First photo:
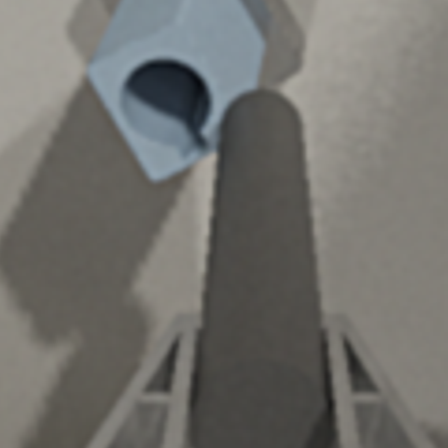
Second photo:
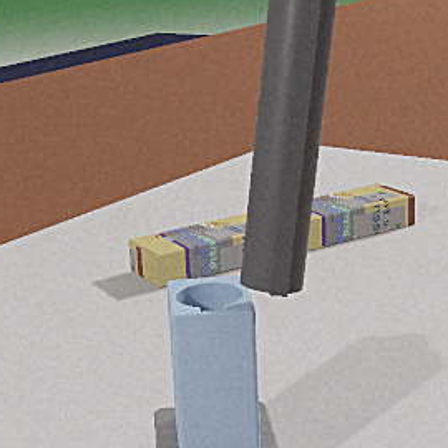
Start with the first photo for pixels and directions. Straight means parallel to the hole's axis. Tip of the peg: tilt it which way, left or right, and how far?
2° to the right
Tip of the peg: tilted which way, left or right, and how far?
2° to the left
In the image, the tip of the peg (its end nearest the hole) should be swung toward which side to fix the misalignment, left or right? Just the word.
right
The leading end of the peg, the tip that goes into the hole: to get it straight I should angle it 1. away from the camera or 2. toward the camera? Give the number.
2
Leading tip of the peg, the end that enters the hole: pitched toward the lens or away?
Away
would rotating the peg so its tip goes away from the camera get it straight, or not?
no
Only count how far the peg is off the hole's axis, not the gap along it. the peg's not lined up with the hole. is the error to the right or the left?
to the right
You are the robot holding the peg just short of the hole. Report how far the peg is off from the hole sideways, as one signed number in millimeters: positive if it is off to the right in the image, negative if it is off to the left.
+17.8 mm
